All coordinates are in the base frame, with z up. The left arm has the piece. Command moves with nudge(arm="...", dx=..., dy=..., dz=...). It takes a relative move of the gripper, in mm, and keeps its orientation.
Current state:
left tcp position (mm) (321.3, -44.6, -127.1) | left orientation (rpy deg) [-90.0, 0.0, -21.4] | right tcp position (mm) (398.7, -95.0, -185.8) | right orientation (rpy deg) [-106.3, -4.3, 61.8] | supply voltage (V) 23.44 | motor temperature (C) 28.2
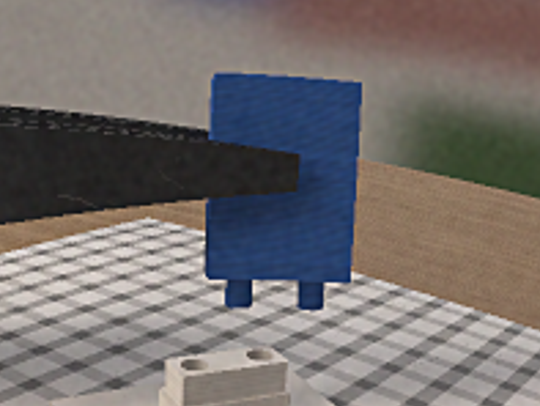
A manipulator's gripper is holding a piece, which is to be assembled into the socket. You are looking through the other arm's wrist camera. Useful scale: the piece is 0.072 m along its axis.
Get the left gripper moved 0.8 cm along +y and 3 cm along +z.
nudge(arm="left", dx=0.0, dy=8.0, dz=30.0)
